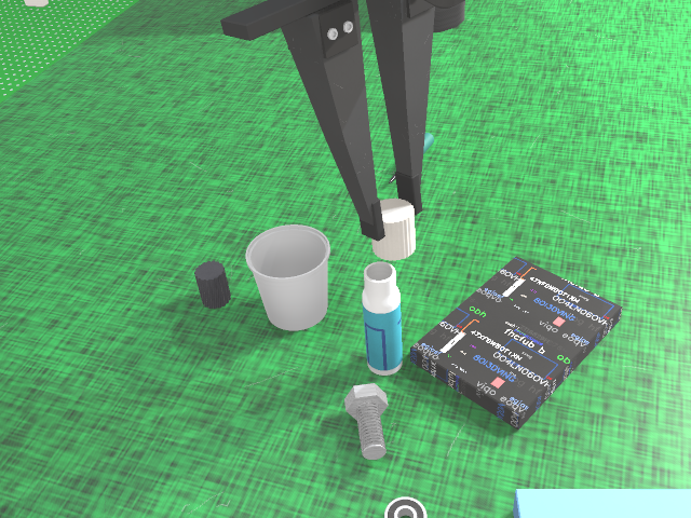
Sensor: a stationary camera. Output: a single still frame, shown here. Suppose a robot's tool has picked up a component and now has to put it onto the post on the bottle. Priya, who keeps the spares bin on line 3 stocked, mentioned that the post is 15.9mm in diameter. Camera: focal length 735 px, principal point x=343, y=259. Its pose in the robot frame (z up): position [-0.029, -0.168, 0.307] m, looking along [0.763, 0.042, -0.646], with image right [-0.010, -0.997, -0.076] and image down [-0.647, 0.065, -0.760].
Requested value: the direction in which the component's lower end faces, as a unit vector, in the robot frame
[-0.05, -0.02, -1.00]
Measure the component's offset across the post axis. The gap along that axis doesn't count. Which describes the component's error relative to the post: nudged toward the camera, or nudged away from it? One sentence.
It's nudged away from the camera.
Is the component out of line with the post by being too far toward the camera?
No
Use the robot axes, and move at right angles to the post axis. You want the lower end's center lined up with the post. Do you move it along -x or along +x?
-x
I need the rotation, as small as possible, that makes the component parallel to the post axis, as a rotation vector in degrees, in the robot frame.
[1, -3, 0]
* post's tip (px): x=379, y=271
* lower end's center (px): x=394, y=247
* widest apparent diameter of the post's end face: 32 px
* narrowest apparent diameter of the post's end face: 21 px
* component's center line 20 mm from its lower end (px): x=391, y=214
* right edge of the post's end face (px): x=395, y=270
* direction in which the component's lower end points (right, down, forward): [0.10, 0.79, 0.60]
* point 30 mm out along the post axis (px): x=376, y=223
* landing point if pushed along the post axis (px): x=394, y=259
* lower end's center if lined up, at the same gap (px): x=378, y=259
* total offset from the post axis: 12 mm
